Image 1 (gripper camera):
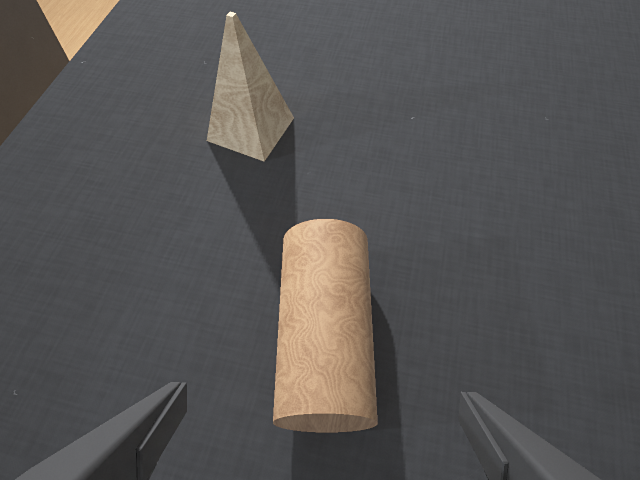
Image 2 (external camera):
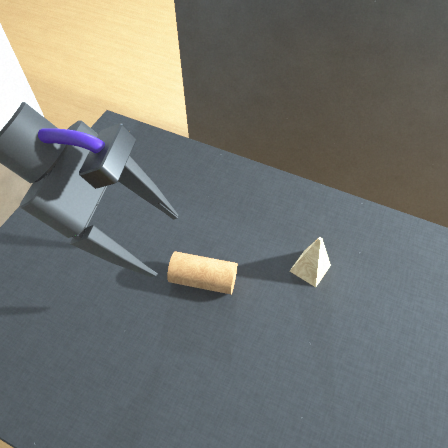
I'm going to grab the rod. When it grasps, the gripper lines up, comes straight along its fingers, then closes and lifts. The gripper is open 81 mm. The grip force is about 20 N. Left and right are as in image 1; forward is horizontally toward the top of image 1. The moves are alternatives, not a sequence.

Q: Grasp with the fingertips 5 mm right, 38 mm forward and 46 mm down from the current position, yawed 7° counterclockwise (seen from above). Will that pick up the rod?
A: Yes

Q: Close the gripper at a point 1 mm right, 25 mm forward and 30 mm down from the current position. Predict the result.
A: It slips out as the fingers close.

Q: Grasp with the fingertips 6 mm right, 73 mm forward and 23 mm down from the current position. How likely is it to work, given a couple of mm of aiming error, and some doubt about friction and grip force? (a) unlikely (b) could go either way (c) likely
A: a

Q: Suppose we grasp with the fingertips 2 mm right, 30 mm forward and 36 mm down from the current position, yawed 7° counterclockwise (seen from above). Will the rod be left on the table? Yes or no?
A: Yes

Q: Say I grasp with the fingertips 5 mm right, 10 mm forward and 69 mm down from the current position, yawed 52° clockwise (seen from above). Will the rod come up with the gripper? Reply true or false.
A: false

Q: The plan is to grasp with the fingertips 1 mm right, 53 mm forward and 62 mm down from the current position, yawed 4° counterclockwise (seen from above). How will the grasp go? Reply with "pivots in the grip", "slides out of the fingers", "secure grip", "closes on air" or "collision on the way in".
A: secure grip

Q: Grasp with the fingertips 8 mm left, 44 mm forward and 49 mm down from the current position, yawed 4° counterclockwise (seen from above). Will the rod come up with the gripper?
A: Yes

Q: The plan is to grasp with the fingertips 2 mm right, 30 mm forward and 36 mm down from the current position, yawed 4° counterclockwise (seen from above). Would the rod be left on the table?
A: Yes

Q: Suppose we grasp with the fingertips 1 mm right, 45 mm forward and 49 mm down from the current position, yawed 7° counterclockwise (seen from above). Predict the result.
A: It's held firmly, and lifts cleanly.

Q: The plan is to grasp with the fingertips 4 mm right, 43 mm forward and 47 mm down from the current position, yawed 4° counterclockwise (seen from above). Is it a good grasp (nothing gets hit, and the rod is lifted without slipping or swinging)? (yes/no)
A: yes

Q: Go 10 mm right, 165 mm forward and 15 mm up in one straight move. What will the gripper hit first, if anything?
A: Nothing

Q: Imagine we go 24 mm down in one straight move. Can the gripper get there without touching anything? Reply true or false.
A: true

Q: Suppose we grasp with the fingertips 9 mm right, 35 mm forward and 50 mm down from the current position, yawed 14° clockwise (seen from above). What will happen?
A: It's held firmly, and lifts cleanly.
